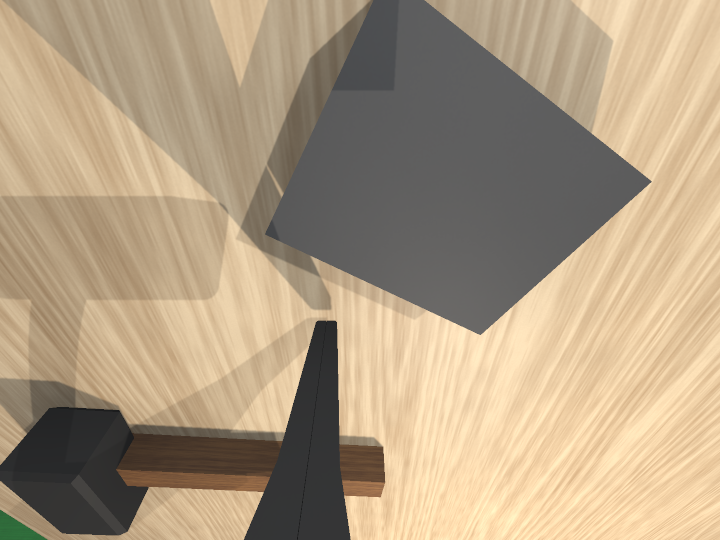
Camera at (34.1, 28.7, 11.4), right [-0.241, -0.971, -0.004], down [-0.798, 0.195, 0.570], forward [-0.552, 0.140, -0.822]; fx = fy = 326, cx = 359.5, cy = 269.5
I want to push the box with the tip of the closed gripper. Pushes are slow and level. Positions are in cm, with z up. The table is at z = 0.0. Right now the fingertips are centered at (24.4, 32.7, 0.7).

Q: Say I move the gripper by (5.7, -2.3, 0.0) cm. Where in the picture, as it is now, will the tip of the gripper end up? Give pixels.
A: (340, 195)

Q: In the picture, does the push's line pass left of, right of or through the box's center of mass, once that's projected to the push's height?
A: Left of it

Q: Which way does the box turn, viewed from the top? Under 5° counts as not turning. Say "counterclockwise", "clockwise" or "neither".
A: clockwise
